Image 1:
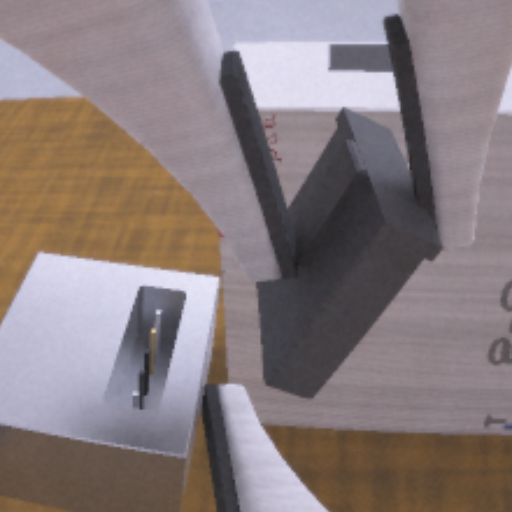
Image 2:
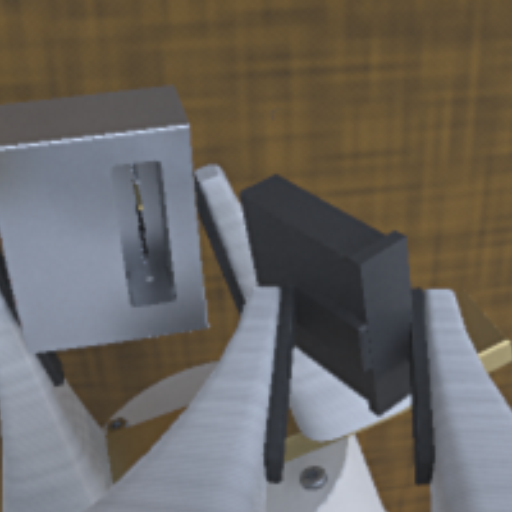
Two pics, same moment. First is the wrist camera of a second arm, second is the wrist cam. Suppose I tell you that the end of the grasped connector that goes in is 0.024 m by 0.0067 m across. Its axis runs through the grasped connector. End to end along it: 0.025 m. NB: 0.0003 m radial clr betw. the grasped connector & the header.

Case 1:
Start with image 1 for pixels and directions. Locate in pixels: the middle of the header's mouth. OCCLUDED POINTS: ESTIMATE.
(148, 342)
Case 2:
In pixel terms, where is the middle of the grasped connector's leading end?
(280, 325)
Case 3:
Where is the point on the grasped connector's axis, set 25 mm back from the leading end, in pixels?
(387, 170)
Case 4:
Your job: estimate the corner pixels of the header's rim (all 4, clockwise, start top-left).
(139, 284), (187, 291), (158, 411), (101, 402)
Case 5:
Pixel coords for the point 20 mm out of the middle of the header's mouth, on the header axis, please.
(154, 219)
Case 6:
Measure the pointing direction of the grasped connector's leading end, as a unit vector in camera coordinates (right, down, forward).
[-0.35, 0.77, 0.53]
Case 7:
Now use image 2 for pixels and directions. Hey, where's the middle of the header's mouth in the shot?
(144, 237)
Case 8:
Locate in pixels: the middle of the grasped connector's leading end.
(270, 252)
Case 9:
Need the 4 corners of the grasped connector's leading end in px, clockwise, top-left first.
(237, 191), (277, 171), (300, 305), (265, 326)
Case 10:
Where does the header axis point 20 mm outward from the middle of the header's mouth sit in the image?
(163, 318)
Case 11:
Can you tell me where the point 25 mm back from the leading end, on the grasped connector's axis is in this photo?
(390, 331)
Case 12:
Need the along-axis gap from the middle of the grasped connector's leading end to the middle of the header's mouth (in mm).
7.2 mm
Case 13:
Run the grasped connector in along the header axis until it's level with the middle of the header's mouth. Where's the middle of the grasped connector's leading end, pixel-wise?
(258, 227)
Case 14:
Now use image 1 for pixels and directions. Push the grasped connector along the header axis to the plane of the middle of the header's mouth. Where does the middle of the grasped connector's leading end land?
(273, 365)
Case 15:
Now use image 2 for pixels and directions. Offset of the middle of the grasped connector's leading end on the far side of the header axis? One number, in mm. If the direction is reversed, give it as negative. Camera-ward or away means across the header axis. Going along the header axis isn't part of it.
4.7
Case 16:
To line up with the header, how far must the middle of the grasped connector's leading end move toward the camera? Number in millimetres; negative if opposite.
4.7
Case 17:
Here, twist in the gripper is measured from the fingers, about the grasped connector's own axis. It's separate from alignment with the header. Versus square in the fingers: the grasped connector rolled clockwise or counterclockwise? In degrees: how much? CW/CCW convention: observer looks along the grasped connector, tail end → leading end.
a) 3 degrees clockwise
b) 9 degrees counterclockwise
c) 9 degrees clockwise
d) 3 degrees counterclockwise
b
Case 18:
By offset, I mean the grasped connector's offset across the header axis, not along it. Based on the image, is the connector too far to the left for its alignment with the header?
No
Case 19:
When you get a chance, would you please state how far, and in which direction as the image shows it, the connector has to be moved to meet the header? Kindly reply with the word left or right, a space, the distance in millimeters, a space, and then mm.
left 16.5 mm
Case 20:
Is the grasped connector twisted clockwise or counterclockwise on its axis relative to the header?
counterclockwise
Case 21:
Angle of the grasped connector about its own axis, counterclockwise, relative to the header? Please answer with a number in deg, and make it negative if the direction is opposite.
7
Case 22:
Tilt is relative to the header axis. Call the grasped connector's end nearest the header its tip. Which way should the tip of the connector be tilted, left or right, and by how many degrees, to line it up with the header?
Right, 21 degrees
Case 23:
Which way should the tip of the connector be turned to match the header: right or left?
Right
